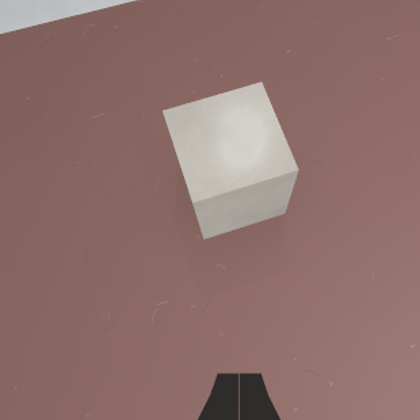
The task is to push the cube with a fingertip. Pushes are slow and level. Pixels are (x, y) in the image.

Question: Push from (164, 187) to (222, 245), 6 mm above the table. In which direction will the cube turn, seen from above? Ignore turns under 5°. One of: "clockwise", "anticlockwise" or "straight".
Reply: anticlockwise
